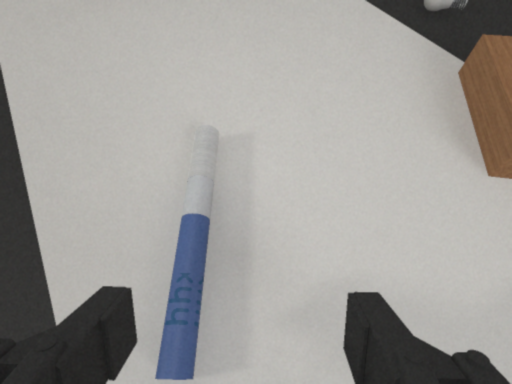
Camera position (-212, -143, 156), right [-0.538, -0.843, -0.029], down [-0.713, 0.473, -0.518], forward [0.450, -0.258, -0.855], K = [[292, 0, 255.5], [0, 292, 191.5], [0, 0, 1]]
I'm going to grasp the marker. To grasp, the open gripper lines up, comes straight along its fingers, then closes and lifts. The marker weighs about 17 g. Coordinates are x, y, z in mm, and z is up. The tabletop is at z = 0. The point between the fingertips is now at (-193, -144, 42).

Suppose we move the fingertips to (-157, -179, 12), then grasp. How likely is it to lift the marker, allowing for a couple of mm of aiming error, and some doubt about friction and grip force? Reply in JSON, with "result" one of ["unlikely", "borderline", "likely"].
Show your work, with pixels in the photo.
Open fingertips: (194, 225) and (336, 227)
Their height above the table: 12 mm
Way in: a finger hits the marker at (183, 258).
Answer: {"result": "unlikely"}

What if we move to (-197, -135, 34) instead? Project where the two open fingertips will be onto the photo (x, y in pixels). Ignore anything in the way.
(125, 340) and (328, 346)

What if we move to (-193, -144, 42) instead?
(135, 314) and (344, 320)

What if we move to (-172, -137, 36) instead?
(107, 279) and (293, 283)

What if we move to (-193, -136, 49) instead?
(104, 325) and (331, 331)

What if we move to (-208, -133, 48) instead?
(111, 375) and (354, 383)

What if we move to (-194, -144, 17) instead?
(158, 325) and (332, 330)
